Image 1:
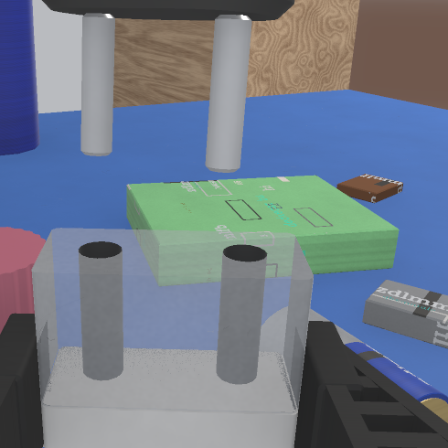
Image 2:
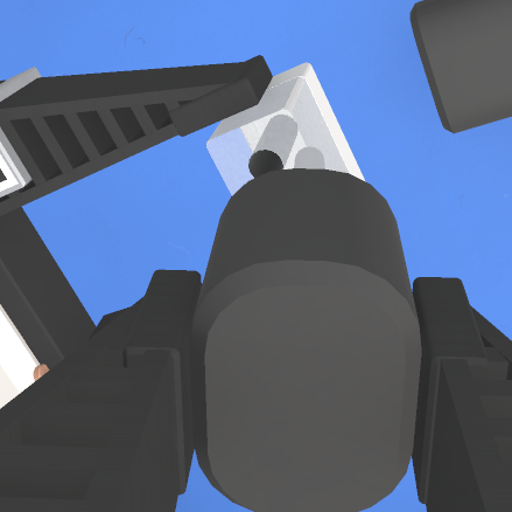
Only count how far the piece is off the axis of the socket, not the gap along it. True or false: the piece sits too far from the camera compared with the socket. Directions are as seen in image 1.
True
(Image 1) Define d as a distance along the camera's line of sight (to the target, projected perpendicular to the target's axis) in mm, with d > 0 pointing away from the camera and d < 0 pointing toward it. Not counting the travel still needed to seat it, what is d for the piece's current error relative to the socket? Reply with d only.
5.8
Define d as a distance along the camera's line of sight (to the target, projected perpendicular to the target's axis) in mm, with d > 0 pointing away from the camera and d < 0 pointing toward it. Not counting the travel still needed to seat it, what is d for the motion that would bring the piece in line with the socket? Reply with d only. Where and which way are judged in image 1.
-5.8
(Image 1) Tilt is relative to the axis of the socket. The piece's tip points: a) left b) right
a
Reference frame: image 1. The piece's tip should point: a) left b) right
b
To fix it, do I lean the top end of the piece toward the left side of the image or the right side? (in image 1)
Left side
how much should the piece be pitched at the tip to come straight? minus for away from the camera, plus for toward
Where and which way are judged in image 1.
-6.1°
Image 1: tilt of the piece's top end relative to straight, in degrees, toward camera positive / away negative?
-6.1°
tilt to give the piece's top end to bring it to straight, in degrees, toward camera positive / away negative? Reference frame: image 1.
+6.1°
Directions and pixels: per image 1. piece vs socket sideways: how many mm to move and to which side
2.3 mm, right
